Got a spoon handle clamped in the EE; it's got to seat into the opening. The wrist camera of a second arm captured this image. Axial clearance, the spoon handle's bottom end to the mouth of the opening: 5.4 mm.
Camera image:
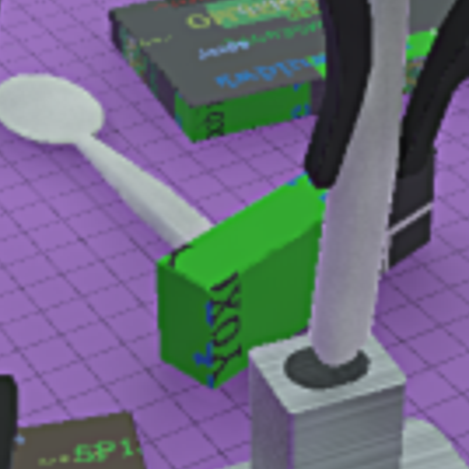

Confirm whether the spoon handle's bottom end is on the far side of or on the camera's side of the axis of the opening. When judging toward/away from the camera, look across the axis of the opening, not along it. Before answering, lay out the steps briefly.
Lower end at (336, 354), opening at (326, 365)
Gap along the axis ≈ 5.4 mm
Pushed straight in, it lands at (335, 380)
Its miss has a component of 14.3 px towards the camera
Scale that way ≈ 3.71 px/mm
Offset = 14.3 / 3.71 = 3.9 mm
Answer: camera's side
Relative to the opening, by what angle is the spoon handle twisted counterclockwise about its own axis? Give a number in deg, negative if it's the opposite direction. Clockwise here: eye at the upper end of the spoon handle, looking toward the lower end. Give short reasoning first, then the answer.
Across its lower end, its midline runs from (326, 348) to (346, 361)
Matched to the opening, that would run from (330, 347) to (342, 363)
So it's rolled about 20° counterclockwise
Answer: 20
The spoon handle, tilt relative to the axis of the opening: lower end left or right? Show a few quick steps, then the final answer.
Lower end at (336, 354)
50 mm back along its center line: (375, 84)
If it were straight, that would be at (345, 90)
The difference has a component of 30.2 px right
At about 6.77 px/mm, that's 30.2 / 6.77 = 4.5 mm
Its upper end leans asin(4.5 / 50) = 5° that way, so its lower end points left
Answer: left
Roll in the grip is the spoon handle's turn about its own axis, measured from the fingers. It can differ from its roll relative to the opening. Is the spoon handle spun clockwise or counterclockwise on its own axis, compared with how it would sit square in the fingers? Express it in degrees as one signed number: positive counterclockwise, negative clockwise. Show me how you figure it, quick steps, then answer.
Across its lower end, its midline runs from (326, 348) to (346, 361)
Square in the fingers, that would run from (330, 347) to (342, 363)
So it's rolled about 20° counterclockwise
Answer: 20
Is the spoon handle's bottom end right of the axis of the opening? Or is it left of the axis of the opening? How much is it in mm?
right, 1.6 mm
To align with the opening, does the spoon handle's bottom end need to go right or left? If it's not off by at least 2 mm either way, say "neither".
neither
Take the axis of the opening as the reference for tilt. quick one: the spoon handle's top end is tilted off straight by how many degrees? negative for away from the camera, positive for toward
-3°
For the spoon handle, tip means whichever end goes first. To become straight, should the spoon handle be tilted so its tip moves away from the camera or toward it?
It should be tilted so its tip moves away from the camera.
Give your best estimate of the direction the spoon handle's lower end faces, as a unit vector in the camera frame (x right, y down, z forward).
[-0.05, 0.83, 0.55]
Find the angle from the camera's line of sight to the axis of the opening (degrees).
51°
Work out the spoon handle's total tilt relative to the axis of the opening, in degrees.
6°
